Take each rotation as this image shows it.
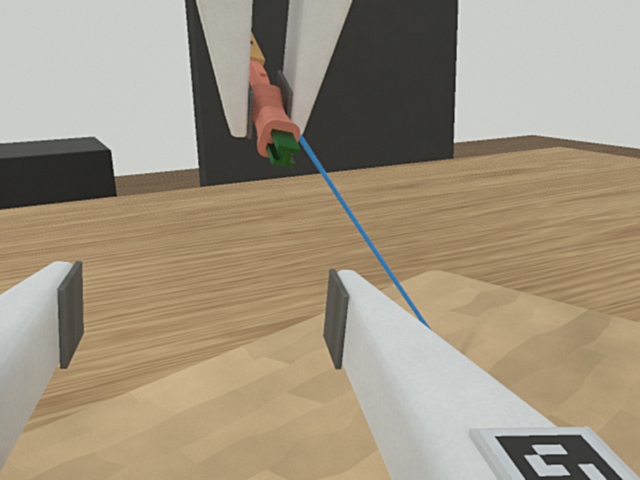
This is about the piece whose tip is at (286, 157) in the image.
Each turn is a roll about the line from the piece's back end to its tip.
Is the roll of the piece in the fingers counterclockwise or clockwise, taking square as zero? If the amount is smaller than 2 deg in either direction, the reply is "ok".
clockwise

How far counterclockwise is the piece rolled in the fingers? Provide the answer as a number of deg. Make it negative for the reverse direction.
-14

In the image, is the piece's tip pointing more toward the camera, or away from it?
toward
